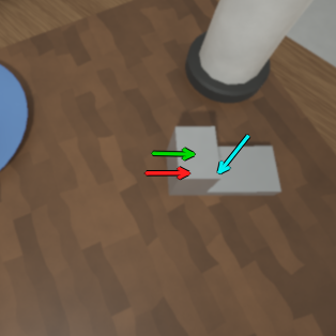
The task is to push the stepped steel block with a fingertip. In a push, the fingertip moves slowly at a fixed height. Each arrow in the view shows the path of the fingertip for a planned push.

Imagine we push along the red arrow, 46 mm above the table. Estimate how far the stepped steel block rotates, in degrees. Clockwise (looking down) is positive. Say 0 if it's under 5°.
-13
